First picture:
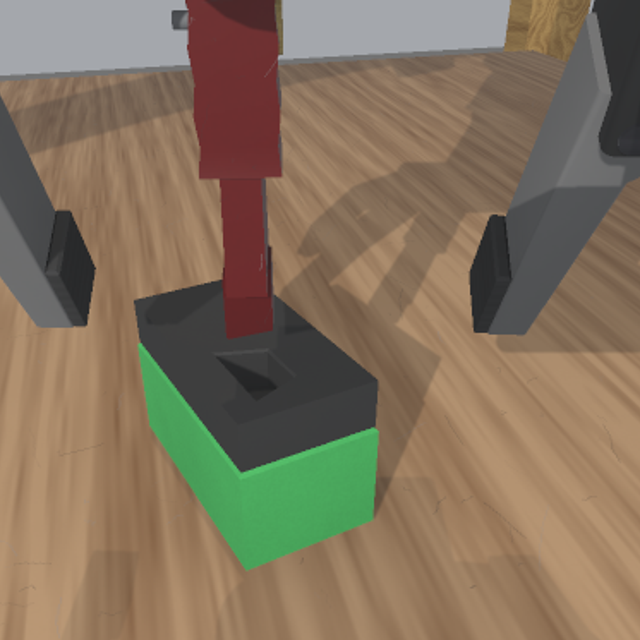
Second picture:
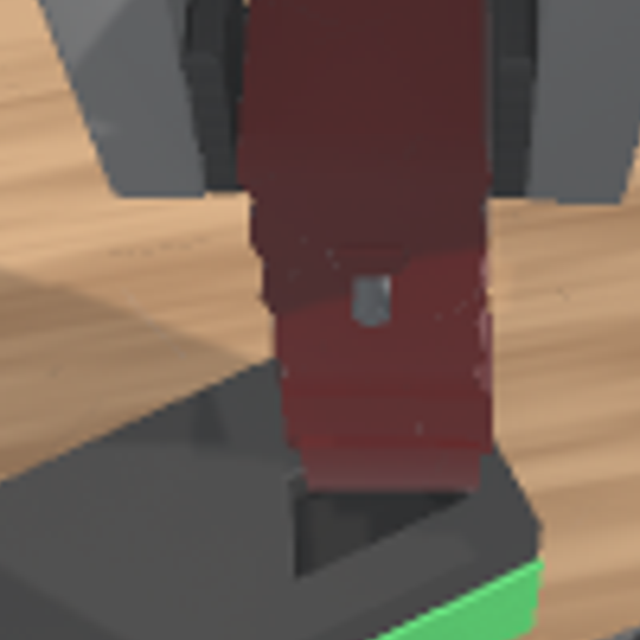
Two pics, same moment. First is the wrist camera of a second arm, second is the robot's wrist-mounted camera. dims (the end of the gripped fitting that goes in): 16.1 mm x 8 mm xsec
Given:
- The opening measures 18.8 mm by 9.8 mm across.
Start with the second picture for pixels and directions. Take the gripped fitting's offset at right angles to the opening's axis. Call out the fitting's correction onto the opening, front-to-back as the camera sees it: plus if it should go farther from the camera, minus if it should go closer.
+0.9 mm
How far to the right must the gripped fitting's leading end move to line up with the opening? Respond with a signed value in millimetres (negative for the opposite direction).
-3.8
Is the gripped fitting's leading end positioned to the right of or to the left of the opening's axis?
Right
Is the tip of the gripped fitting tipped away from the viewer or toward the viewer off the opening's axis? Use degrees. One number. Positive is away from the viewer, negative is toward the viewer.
0
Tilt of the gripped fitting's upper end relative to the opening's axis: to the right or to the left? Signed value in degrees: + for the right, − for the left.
-1
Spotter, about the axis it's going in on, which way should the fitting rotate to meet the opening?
Counterclockwise
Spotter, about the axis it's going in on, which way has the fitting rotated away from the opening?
Clockwise
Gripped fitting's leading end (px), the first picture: (251, 318)
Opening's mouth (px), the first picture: (257, 368)
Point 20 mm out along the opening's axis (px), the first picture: (253, 273)
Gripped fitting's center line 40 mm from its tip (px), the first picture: (238, 79)
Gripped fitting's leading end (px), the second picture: (393, 452)
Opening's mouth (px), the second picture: (358, 495)
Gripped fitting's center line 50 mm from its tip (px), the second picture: (374, 192)
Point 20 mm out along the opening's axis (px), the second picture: (350, 417)
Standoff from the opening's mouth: 13.0 mm
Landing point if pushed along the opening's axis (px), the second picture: (396, 500)
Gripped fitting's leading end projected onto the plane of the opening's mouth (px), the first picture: (254, 379)
